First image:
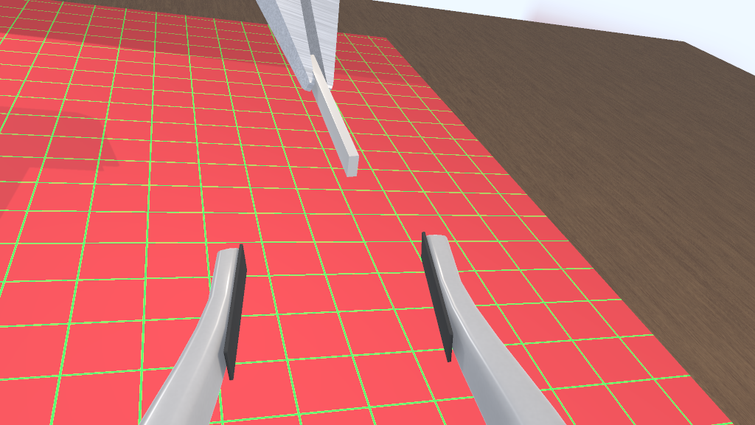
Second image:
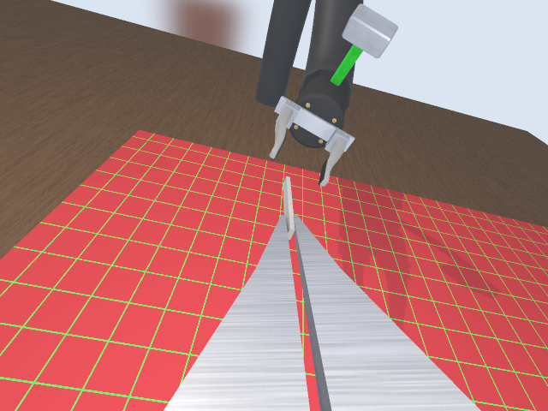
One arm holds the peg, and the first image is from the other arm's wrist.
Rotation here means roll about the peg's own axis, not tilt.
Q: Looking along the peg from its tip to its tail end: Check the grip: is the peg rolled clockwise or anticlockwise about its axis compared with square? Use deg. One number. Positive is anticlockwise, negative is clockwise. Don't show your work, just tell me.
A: +20

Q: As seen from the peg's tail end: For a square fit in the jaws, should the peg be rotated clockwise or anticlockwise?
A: Anticlockwise

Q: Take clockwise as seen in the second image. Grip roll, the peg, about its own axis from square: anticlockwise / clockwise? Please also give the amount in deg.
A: 20° clockwise

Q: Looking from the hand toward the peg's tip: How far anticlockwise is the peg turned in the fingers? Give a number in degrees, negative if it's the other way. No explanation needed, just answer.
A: -20
